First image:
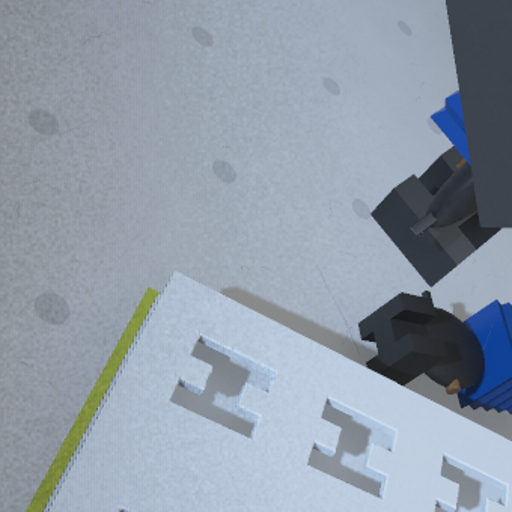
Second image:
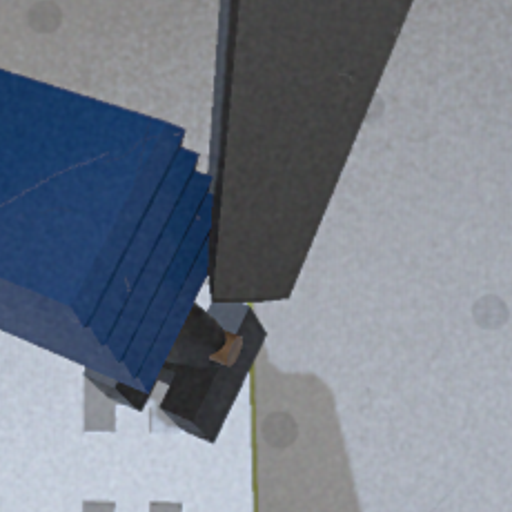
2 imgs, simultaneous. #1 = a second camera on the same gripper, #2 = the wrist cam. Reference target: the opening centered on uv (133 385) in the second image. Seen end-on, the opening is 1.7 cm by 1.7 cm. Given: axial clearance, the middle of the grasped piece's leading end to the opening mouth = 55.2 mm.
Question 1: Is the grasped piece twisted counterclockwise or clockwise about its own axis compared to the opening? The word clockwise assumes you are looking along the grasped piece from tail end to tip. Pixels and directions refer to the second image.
Clockwise
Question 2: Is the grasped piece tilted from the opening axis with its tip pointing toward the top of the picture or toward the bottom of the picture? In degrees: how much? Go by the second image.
4 degrees down
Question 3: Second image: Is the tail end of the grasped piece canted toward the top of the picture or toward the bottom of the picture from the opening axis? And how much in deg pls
4 degrees up
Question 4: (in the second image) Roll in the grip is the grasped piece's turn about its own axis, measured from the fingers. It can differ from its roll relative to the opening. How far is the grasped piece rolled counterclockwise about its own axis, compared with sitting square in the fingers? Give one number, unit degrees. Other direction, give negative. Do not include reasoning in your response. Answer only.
-28
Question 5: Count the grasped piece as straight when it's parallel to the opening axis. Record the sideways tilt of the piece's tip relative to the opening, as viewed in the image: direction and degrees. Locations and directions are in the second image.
Right, 19°
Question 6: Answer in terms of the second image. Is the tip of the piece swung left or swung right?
It's swung right.
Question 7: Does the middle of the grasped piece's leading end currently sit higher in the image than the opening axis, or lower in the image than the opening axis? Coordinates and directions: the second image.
Lower
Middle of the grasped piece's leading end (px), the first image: (430,227)
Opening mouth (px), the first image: (226,385)
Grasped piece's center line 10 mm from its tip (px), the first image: (454,205)
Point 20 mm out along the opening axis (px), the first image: (272,328)
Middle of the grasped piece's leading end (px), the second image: (188,368)
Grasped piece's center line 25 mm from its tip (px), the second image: (133,302)
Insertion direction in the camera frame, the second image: [0.01, 0.32, 0.95]
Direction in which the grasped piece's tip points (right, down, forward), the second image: [0.34, 0.36, 0.87]
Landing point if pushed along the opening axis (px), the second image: (163,453)
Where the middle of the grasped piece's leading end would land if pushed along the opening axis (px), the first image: (287,390)
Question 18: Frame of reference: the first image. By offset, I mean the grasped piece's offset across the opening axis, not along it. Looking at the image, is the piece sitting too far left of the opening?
No
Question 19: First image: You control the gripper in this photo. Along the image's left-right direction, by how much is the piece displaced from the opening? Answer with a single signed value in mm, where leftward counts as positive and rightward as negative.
-10 mm
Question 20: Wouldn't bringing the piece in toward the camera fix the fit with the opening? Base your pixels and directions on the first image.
Yes
